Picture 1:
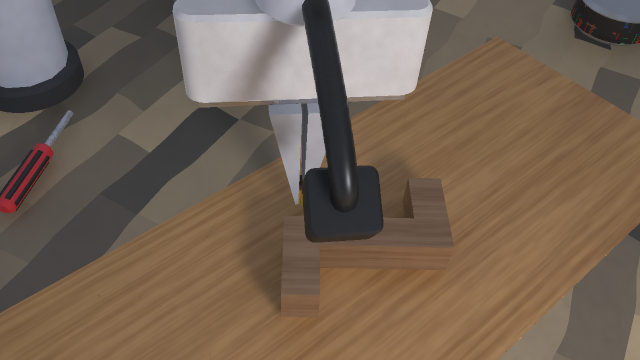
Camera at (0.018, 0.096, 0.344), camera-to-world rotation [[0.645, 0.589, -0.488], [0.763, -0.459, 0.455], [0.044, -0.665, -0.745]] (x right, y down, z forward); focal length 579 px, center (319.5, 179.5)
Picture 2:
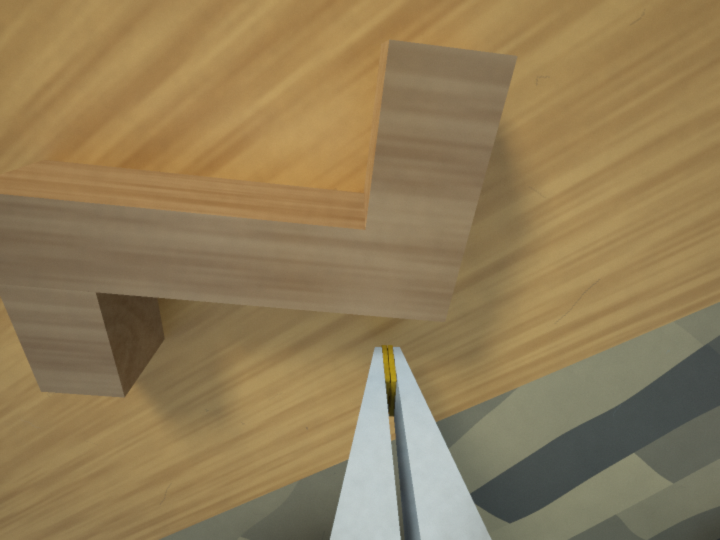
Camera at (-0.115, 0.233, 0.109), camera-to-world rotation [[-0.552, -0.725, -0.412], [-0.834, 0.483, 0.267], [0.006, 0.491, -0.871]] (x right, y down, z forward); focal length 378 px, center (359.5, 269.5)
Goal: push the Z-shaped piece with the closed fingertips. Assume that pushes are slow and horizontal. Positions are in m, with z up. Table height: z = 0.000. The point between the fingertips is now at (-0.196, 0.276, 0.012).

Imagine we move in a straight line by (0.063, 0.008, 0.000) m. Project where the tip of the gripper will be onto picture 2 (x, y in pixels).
(244, 232)

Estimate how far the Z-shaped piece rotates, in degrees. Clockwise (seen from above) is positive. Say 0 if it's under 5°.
-11

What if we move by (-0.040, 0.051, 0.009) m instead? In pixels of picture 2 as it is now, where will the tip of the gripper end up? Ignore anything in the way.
(331, 494)
